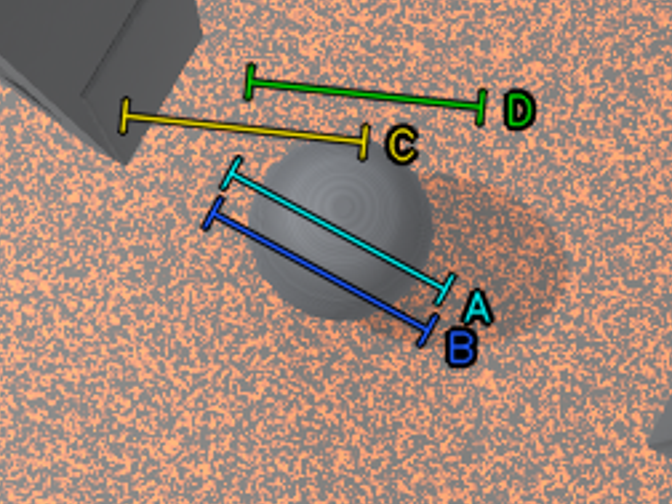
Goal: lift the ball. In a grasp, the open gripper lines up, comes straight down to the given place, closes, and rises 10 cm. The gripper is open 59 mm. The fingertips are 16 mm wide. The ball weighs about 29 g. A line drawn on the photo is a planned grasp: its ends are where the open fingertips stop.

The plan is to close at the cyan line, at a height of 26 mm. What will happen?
It's held firmly, and lifts cleanly.
